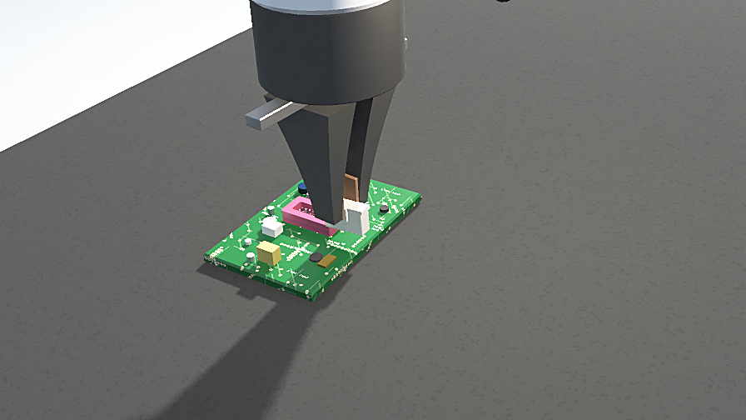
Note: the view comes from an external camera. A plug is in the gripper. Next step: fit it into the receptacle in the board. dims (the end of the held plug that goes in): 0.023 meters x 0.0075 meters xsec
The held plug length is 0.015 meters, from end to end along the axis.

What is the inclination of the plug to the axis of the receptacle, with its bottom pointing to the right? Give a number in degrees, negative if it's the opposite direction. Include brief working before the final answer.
Bottom at [347, 227]
10 mm back along its center line: [345, 211]
If it were straight, that would be at [346, 211]
The difference has a component of 0.4 px to the left
At about 1.95 px/mm, that's 0.4 / 1.95 = 0.2 mm
Its top leans asin(0.2 / 10) = 1° that way, so its bottom points to the right
Final answer: 1
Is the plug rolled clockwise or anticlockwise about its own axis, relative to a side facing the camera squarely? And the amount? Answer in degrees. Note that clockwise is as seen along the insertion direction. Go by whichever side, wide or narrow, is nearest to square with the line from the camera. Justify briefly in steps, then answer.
Across its bottom, its midline runs from [329, 223] to [366, 232]
Square to the camera, that would run from [325, 229] to [369, 225]
So it's rolled about 35° clockwise
Final answer: 35° clockwise
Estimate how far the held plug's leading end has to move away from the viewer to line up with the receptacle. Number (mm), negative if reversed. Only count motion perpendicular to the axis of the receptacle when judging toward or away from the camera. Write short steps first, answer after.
Bottom at [347, 227], receptacle at [313, 210]
Gap along the axis ≈ 0.9 mm
Pushed straight in, it lands at [347, 229]
Its miss has a component of 21.1 px toward the viewer
Scale that way ≈ 1.03 px/mm
Offset = 21.1 / 1.03 = 20.5 mm
Final answer: 20.5
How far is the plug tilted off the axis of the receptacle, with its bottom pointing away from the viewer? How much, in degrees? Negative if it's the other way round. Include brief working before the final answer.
Bottom at [347, 227]
10 mm back along its center line: [345, 211]
If it were straight, that would be at [346, 211]
The difference has a component of 0.5 px away from the viewer
At about 1.05 px/mm, that's 0.5 / 1.05 = 0.5 mm
Its top leans asin(0.5 / 10) = 3° that way, so its bottom points toward the viewer
Final answer: -3
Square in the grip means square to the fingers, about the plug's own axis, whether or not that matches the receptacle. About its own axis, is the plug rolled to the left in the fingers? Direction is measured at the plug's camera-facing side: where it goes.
No
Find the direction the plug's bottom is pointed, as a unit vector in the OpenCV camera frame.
[0.07, 0.86, 0.50]
